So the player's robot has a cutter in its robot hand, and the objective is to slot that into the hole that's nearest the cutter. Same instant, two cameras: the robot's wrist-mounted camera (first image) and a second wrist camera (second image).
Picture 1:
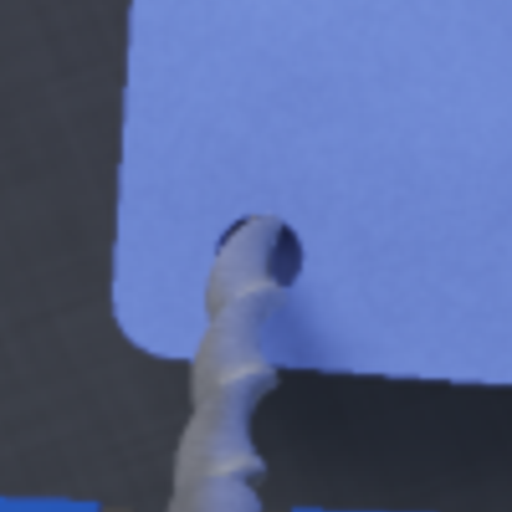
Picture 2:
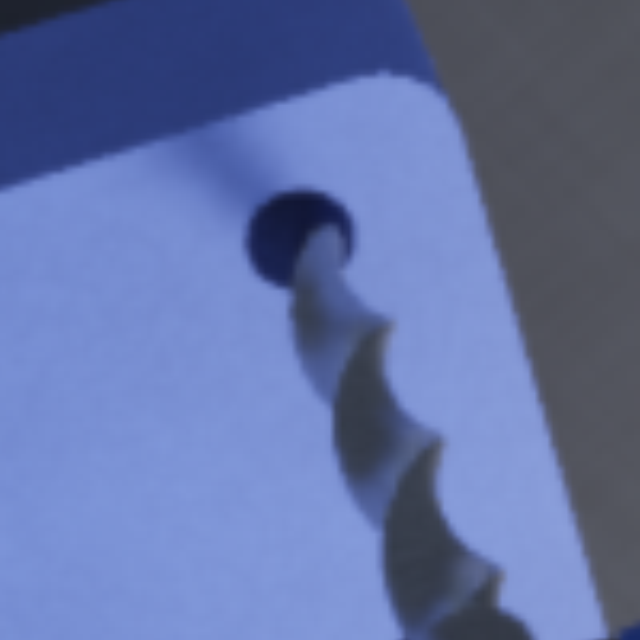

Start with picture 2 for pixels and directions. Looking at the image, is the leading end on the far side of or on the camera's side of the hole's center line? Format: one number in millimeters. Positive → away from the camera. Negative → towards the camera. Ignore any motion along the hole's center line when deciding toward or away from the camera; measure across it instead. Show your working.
Picture 2: leading end at (318, 269), hole at (300, 240)
Picture 1: leading end at (254, 245), hole at (259, 256)
Let g be the gap along the axis, d the offset away from picture 2's camera, and s the offset to the right in picture 2
s ≈ 0.5 mm
In picture 2 it looks 1.8 mm out along the axis: 0.43 g + 0.9 d = 1.8
In picture 1 it looks -0.8 mm out along the axis: 0.35 g - 0.94 d - 0.03 s = -0.8
Solving: g = 1.4 mm, d = 1.3 mm
Answer: 1.3
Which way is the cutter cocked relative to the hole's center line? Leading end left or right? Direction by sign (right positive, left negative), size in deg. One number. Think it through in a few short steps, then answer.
Leading end at (318, 269)
30 mm back along its center line: (418, 518)
If it were straight, that would be at (401, 532)
The difference has a component of 20.3 px right
At about 20.83 px/mm, that's 20.3 / 20.83 = 1.0 mm
Its tail end leans asin(1.0 / 30) = 2° that way, so its leading end points left
Answer: -2
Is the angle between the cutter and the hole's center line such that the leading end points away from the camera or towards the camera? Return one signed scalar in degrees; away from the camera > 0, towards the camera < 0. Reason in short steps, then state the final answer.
If it were straight, the cutter would be seen about 26° from end-on
It's seen about 25° from end-on
Its tail end leans 26 - 25 = 1° towards the camera, so its leading end points away from the camera
Answer: 1
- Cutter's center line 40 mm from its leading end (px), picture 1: (219, 489)
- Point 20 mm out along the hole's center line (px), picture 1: (254, 364)
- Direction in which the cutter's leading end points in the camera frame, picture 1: [0.02, -0.38, 0.92]
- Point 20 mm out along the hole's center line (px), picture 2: (351, 404)
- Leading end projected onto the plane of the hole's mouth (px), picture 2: (314, 258)
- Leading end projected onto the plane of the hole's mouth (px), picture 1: (254, 238)
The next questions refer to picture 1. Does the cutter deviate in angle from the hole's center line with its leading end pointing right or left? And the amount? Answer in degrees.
Right, 2 deg
